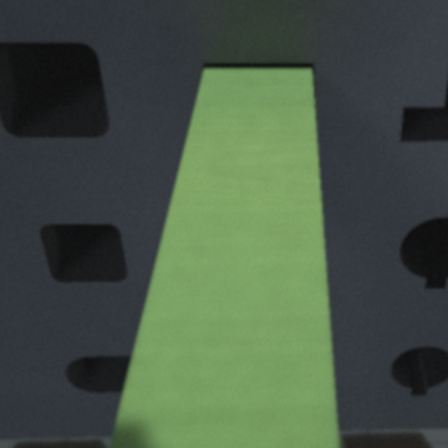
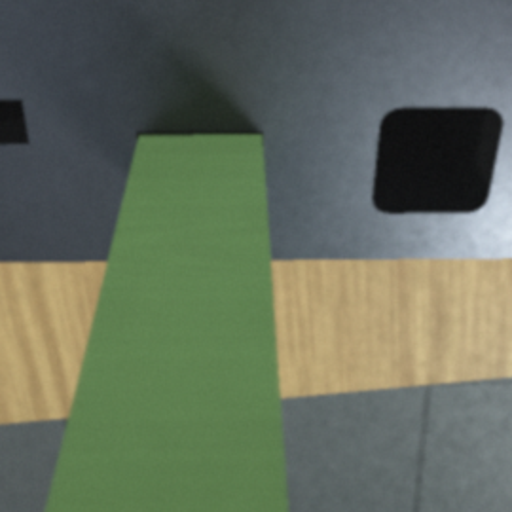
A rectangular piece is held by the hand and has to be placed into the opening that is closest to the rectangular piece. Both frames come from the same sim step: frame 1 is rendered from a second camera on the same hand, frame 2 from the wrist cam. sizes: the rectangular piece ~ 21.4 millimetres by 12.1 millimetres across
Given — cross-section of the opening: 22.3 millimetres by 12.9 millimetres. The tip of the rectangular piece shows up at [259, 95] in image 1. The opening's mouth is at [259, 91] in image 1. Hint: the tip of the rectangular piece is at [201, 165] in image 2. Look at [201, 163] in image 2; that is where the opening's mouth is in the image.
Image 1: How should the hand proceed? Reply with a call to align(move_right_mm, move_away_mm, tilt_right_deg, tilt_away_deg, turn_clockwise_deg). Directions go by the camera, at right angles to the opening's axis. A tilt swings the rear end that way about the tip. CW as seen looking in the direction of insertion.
align(0.1, -0.3, 0, 0, 0)
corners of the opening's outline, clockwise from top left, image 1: [203, 63], [314, 63], [313, 117], [207, 118]
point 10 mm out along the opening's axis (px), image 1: [257, 116]
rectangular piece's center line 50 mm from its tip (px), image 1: [244, 276]
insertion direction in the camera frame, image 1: [-0.04, -0.50, 0.87]
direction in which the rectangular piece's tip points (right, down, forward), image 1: [-0.04, -0.50, 0.87]
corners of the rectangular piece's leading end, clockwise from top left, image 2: [139, 135], [262, 134], [261, 193], [143, 194]
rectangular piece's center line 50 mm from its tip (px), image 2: [185, 372]
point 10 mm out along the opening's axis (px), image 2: [199, 192]
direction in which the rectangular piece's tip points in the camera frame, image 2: [-0.04, -0.50, 0.87]
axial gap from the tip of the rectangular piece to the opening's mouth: 1.1 mm
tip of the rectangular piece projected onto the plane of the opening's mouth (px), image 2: [202, 162]
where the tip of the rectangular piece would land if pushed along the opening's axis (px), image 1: [259, 92]
